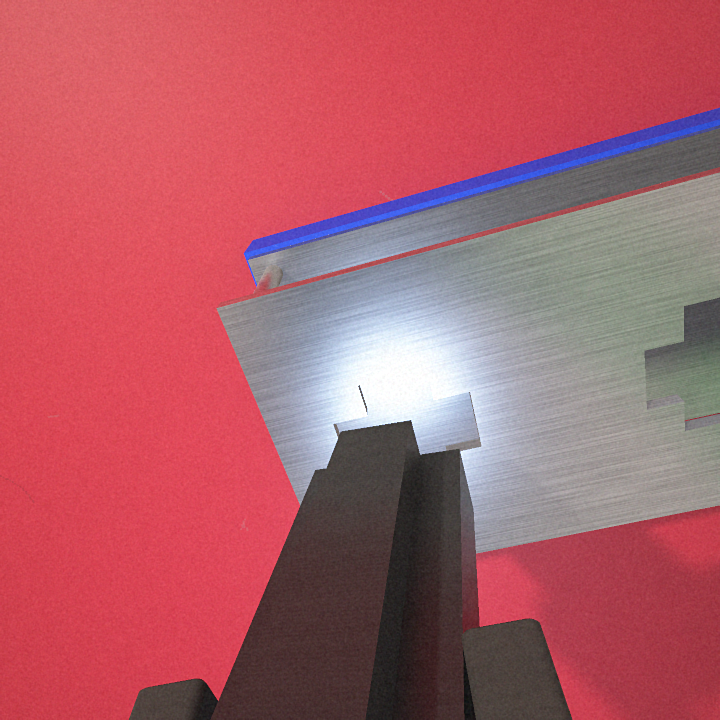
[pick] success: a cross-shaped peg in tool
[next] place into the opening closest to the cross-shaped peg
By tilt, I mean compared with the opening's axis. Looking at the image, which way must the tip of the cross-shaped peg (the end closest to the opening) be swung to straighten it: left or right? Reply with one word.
left
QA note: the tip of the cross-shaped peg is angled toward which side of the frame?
Right
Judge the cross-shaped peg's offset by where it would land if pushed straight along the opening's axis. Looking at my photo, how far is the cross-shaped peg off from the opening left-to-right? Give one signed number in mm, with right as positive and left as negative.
-4.7 mm
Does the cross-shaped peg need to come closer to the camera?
Yes.
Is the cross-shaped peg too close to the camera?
No.
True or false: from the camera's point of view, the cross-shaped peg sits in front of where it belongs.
False
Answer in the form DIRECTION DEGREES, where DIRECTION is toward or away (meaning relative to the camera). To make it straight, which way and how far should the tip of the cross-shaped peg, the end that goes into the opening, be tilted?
toward 6
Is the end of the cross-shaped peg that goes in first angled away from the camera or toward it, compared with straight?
away
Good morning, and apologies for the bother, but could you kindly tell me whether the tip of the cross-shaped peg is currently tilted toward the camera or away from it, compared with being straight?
Away
